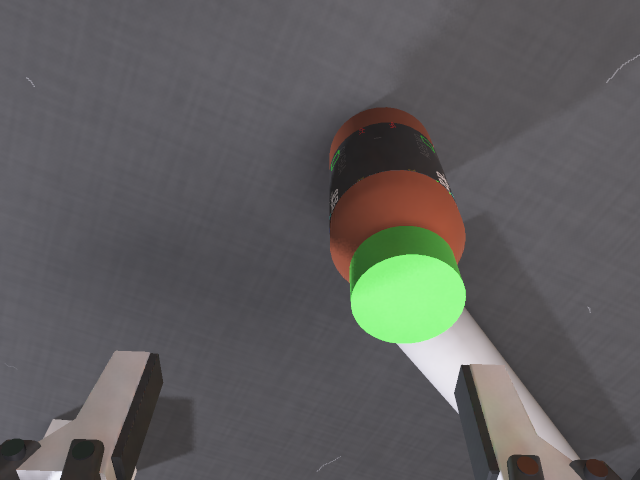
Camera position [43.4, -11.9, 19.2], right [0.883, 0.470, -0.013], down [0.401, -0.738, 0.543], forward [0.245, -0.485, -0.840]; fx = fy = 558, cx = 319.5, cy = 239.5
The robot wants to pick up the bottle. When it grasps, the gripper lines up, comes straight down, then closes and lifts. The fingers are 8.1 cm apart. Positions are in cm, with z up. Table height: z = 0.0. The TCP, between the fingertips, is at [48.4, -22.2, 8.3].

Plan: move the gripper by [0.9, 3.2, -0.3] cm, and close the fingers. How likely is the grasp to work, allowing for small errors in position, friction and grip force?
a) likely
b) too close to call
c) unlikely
a

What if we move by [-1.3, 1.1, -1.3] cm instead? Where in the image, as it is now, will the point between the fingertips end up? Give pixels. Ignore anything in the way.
[288, 298]

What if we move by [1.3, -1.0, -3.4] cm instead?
[332, 329]

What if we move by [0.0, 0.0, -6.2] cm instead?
[314, 248]

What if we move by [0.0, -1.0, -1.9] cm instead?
[296, 348]

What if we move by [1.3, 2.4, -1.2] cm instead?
[392, 303]

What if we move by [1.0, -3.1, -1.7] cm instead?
[295, 403]

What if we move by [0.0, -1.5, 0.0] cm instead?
[286, 404]
